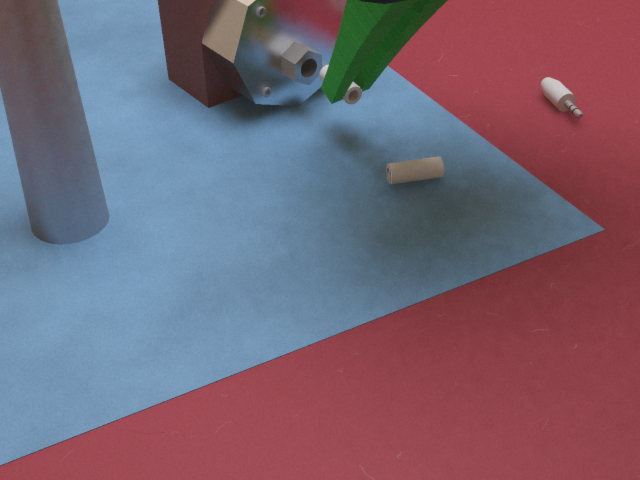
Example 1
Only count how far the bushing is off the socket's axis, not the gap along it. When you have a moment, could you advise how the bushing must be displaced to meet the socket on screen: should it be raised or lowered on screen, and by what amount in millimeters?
Lowered, 2 mm
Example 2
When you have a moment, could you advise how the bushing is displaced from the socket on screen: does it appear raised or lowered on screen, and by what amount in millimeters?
Raised, 2 mm
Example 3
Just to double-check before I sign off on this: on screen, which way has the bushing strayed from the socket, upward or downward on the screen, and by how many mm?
Upward, 2 mm
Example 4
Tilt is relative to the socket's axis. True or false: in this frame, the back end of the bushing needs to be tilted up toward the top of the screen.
True
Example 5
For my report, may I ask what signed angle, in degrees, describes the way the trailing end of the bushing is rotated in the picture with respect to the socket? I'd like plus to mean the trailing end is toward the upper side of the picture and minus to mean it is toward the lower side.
-6°
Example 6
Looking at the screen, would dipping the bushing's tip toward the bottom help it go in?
Yes
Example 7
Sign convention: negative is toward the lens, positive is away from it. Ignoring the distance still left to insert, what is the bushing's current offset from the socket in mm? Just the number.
3
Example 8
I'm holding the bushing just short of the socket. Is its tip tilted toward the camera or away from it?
Away from the camera.
